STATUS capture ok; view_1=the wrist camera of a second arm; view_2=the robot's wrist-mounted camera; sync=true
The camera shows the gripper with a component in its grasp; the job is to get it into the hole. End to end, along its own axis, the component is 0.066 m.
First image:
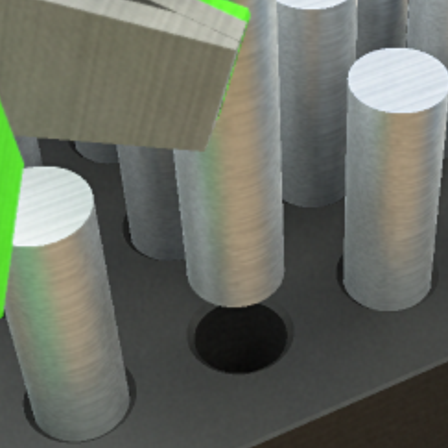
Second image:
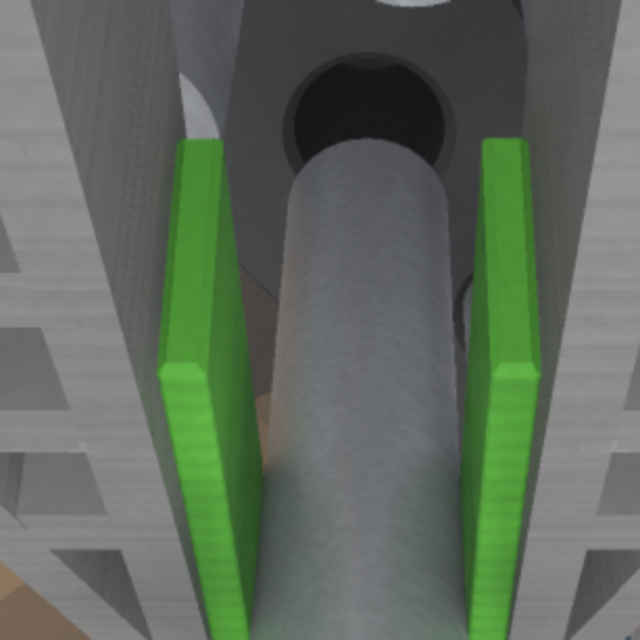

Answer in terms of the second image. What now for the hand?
It's lined up and straight, so slide it straight in.
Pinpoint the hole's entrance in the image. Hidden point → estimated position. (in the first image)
(240, 331)
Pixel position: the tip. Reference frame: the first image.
(236, 270)
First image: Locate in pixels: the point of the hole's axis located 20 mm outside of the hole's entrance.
(233, 238)
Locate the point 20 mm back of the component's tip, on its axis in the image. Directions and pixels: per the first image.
(228, 165)
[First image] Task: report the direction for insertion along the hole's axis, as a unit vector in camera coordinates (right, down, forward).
[-0.01, 0.67, 0.74]
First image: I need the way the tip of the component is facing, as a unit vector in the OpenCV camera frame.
[-0.01, 0.67, 0.74]
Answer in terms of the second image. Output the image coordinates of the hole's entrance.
(369, 135)
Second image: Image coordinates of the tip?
(367, 212)
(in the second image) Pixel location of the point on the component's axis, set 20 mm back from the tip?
(365, 348)
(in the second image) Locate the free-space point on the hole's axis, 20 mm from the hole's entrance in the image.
(366, 254)
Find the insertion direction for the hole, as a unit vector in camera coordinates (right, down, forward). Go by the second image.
[0.00, -0.71, 0.71]
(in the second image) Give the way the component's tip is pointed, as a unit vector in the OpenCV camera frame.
[0.00, -0.71, 0.71]
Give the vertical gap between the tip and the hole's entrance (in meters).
0.0135
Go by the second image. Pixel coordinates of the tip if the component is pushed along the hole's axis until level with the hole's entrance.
(369, 135)
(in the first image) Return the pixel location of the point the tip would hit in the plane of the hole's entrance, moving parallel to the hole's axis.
(240, 331)
